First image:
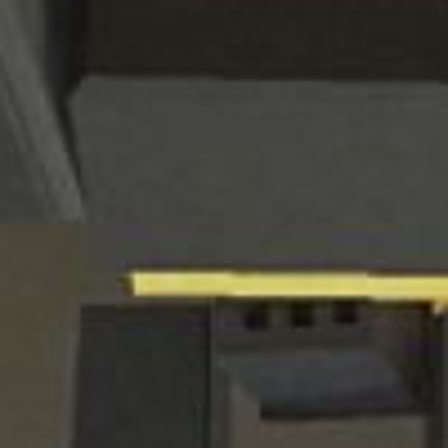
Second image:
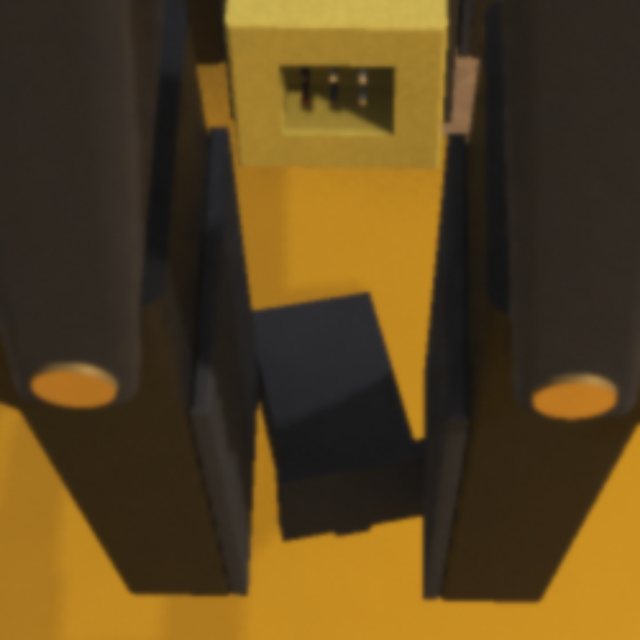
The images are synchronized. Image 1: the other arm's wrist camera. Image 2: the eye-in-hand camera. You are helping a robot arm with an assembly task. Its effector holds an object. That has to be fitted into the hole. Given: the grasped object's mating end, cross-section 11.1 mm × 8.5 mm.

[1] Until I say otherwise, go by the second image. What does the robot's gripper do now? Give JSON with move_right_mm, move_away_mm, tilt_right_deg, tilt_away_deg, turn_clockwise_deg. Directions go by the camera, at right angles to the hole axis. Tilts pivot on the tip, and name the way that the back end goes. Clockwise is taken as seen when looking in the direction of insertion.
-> {"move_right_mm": 1.8, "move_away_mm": 0.3, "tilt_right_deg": -14, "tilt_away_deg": 0, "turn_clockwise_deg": -1}
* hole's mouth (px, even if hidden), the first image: [335, 133]
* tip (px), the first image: [293, 293]
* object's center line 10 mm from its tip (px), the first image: [325, 329]
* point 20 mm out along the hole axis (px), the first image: [324, 239]
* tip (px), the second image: [308, 329]
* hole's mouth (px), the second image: [337, 101]
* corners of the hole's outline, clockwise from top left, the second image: [278, 64], [395, 66], [394, 135], [282, 134]
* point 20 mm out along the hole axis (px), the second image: [331, 244]
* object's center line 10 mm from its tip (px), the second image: [332, 417]
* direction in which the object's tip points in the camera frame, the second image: [-0.23, -0.81, 0.54]
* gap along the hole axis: 30.9 mm
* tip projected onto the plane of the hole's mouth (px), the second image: [320, 98]
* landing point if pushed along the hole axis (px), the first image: [304, 138]
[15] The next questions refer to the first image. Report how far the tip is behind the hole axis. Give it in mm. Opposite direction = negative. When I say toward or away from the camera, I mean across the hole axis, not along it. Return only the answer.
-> -0.5
